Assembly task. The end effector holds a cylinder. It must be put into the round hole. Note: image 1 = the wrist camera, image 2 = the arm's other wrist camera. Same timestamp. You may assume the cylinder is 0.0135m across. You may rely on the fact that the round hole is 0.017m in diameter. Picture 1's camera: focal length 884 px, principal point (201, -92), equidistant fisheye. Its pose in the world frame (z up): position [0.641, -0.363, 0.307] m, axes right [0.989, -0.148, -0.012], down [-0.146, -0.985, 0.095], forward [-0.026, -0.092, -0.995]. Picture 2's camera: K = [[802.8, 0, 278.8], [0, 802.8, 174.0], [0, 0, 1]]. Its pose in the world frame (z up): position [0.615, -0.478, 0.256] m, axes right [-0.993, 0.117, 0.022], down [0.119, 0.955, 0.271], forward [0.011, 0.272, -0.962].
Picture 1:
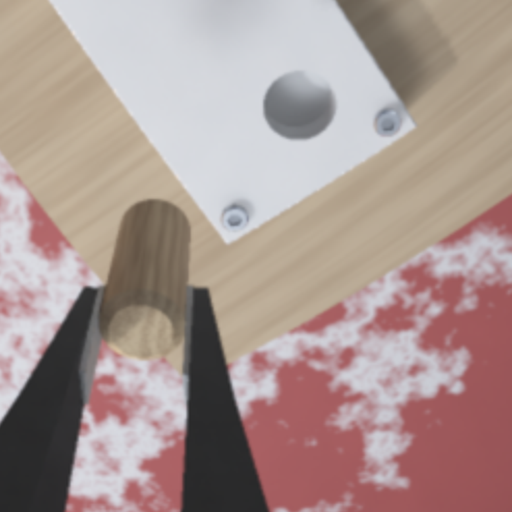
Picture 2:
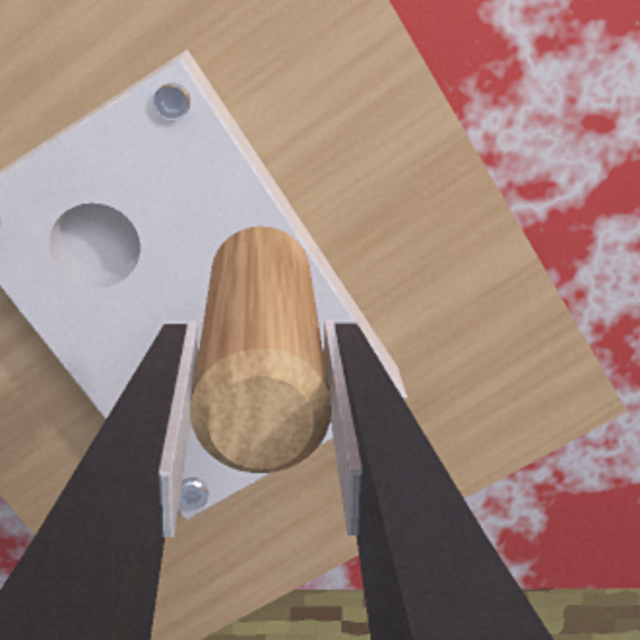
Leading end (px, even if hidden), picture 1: (155, 226)
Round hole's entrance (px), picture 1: (299, 105)
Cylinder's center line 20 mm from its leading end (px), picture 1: (148, 276)
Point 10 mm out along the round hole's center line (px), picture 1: (304, 120)
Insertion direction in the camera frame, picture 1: [0.01, -0.09, 1.00]
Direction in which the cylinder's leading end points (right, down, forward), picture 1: [0.01, -0.09, 1.00]
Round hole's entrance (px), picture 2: (94, 246)
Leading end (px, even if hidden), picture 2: (260, 267)
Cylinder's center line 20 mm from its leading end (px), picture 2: (260, 335)
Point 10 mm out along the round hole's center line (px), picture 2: (83, 266)
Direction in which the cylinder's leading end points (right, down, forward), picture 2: [-0.02, -0.27, 0.96]
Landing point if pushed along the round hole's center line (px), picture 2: (261, 188)
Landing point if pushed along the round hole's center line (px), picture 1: (165, 155)
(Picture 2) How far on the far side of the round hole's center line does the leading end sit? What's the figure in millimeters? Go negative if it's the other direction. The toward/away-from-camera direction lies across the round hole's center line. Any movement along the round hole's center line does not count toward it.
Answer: -20.3
